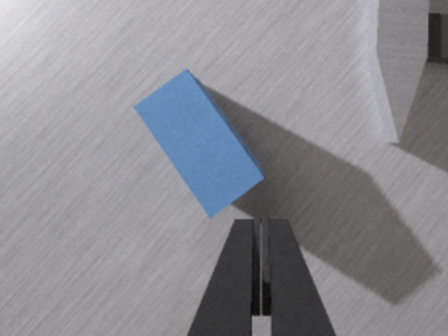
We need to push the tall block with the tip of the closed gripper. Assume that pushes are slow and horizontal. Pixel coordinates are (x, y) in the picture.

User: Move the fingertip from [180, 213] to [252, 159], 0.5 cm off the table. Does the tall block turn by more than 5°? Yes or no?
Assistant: Yes
